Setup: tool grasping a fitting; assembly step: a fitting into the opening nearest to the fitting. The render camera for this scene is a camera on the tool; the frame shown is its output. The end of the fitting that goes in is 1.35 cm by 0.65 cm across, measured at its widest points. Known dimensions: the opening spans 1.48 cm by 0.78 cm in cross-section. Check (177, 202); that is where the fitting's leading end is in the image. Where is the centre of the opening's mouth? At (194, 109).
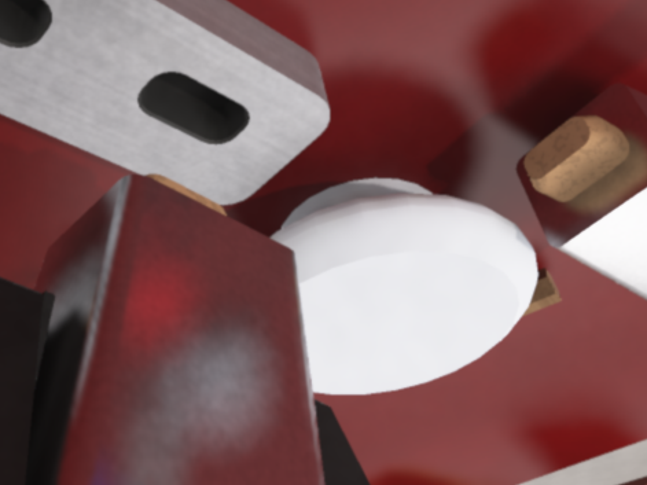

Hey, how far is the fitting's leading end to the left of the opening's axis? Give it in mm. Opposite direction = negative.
3
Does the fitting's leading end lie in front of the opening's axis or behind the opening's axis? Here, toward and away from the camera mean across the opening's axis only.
In front
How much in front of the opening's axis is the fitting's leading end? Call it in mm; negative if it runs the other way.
4
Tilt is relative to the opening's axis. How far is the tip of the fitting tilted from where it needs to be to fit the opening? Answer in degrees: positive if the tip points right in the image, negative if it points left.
+6°
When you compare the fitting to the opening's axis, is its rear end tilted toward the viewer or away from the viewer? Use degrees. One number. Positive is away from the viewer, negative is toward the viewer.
1
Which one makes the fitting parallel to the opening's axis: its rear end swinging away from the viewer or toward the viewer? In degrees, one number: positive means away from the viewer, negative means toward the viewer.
-1
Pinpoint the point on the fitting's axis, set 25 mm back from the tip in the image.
(154, 418)
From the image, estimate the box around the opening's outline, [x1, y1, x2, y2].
[141, 74, 246, 142]
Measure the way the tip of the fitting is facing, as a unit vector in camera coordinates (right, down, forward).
[0.00, -0.73, 0.68]
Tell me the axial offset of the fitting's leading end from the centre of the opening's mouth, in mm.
19 mm
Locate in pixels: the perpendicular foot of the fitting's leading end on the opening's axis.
(201, 222)
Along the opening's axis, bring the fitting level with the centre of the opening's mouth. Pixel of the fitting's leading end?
(173, 89)
